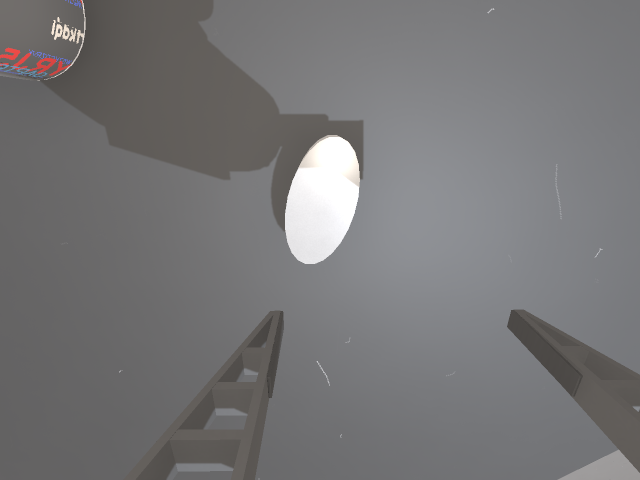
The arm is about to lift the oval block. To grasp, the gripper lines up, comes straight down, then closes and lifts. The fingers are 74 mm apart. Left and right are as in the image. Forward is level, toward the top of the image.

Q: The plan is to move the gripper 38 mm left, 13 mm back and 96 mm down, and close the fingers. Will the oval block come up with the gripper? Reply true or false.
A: false

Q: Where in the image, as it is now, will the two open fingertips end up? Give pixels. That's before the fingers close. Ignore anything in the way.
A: (242, 245) and (357, 245)

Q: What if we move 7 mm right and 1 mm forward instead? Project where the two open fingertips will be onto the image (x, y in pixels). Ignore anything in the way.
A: (304, 316) and (530, 315)

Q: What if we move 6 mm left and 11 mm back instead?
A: (268, 346) and (484, 345)

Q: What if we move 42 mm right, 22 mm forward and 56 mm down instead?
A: (383, 209) and (537, 208)

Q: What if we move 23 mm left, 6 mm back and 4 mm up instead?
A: (212, 343) and (441, 342)
